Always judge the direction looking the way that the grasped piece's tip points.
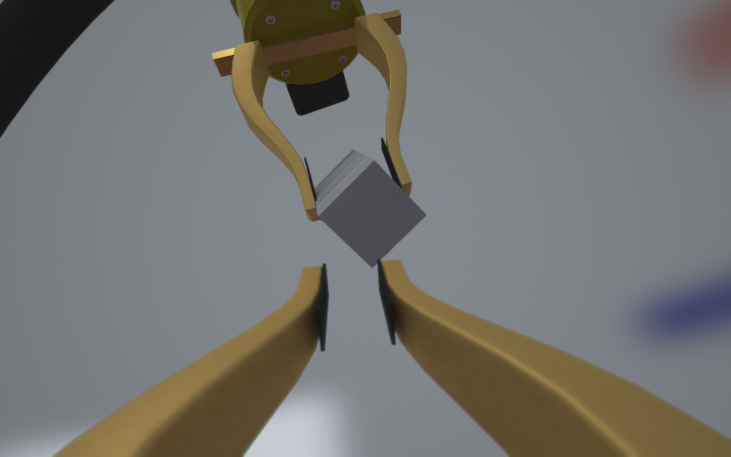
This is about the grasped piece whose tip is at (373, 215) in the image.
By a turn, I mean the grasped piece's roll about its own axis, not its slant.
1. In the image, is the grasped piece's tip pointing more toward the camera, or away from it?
Toward
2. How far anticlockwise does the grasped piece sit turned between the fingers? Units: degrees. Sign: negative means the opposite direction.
-30
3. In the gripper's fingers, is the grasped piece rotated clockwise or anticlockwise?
Clockwise
